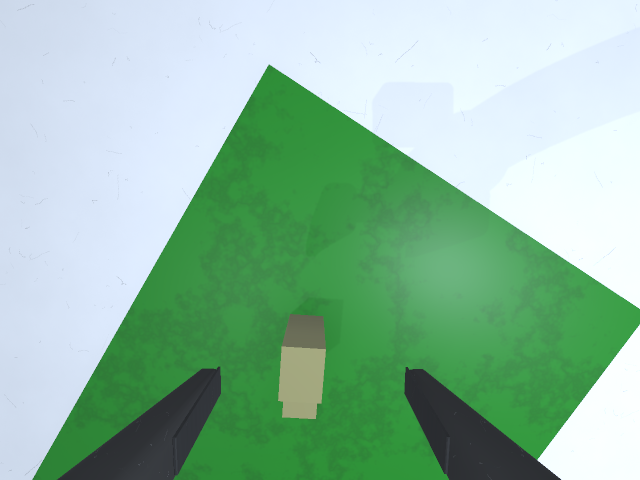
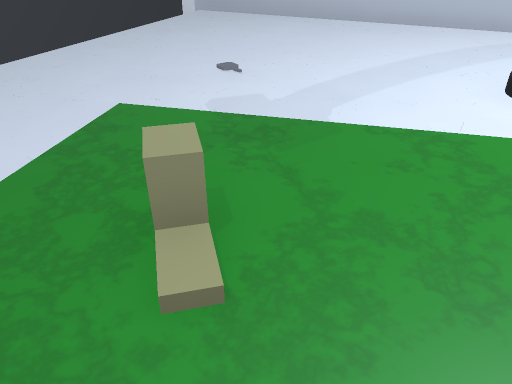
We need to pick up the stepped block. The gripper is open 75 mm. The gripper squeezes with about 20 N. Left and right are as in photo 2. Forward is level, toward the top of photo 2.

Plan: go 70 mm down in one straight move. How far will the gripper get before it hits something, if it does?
All the way
